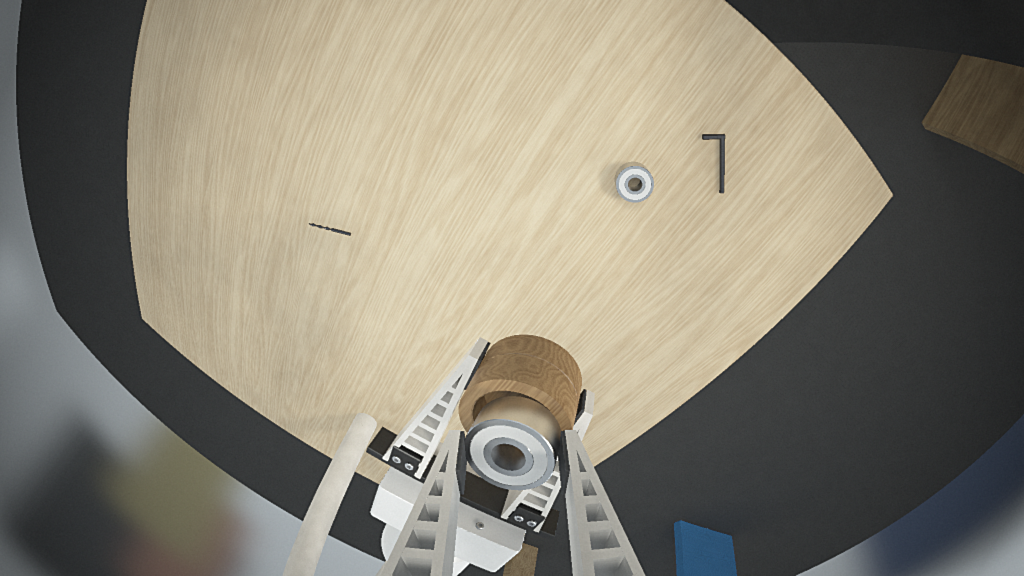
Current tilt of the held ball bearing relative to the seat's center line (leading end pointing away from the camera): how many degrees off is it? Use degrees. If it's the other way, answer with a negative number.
9.5
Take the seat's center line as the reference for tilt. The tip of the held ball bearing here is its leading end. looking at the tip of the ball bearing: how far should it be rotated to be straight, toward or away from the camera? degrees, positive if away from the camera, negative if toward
-9.5°
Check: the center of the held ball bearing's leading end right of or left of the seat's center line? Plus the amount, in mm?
3.0 mm right
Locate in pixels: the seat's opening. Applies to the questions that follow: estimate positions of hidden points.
(513, 424)
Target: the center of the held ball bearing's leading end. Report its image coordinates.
(518, 432)
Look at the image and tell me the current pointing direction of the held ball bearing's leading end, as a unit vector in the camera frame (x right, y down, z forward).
[0.25, -0.28, 0.93]
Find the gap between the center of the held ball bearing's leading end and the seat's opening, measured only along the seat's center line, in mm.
3.7
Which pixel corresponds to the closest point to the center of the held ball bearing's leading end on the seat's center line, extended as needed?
(511, 431)
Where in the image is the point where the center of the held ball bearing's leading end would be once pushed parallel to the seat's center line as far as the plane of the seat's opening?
(520, 426)
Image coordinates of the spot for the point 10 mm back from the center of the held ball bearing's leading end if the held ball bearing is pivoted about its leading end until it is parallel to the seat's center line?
(511, 450)
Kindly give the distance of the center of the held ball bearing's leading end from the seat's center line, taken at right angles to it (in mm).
3.0
